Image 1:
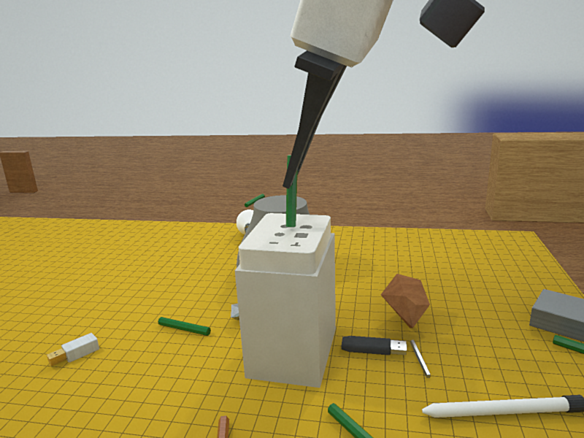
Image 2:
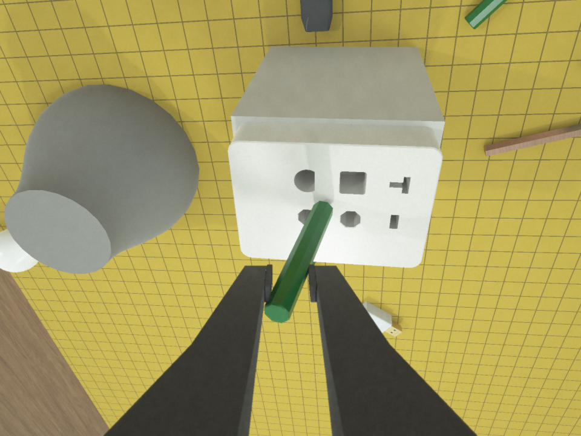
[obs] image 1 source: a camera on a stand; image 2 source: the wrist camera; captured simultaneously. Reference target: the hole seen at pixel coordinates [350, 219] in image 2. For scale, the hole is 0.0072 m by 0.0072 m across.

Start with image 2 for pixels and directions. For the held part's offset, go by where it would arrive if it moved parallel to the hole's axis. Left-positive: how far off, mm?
9.9 mm
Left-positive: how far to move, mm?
-9.9 mm
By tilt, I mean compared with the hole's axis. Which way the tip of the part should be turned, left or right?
It should be turned to the left.
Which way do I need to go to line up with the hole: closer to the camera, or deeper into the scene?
Deeper into the scene.
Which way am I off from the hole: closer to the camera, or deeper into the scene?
Closer to the camera.
